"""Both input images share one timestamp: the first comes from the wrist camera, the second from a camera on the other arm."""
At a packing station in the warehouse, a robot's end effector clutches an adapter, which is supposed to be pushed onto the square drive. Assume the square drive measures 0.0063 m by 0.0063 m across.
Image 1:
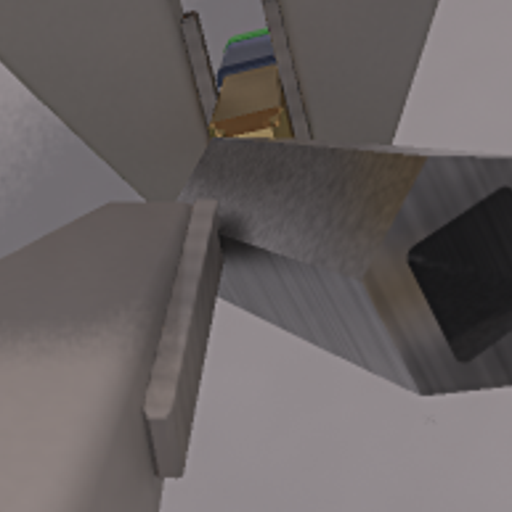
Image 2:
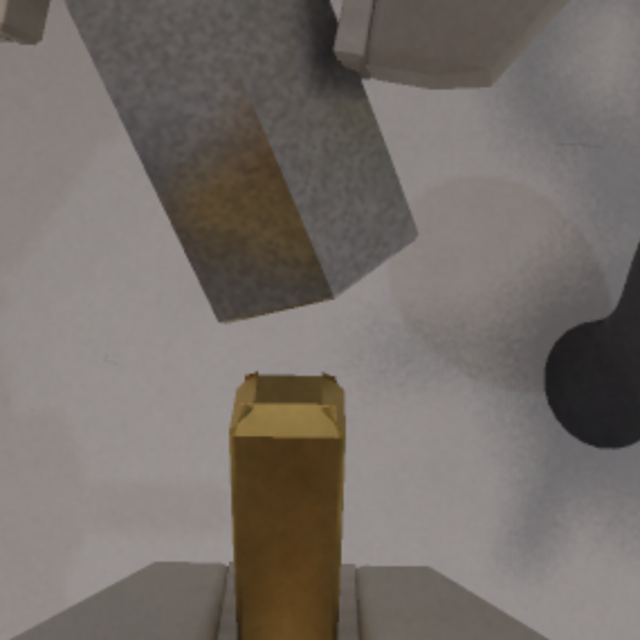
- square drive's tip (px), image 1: [254, 154]
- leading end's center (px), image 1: [252, 214]
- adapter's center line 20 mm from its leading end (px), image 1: [369, 245]
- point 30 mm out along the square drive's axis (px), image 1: [250, 259]
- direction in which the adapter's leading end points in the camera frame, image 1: [-0.49, -0.04, 0.87]
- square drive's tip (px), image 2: [289, 389]
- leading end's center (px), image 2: [308, 265]
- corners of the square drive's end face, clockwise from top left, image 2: [246, 369], [334, 370], [335, 411], [239, 409]
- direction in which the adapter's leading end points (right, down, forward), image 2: [0.36, 0.75, 0.56]
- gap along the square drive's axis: 0.63 cm
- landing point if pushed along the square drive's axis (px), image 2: [306, 365]
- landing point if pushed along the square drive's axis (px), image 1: [253, 196]
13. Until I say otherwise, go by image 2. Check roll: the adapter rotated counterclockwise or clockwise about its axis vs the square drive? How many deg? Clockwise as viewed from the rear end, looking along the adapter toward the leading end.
13° counterclockwise
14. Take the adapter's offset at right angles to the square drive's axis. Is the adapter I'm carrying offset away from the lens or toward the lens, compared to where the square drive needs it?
It's offset away from the lens.
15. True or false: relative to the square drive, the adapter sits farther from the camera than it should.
True
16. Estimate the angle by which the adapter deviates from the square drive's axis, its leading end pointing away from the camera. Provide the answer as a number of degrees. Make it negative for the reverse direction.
+2
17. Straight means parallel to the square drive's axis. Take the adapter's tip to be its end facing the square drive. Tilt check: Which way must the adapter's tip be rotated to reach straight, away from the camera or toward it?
The tip must be rotated 2° toward the camera.
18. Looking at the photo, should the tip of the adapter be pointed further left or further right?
It should be pointed further left.
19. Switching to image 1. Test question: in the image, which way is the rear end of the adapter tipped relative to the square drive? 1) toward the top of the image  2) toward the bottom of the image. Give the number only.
1
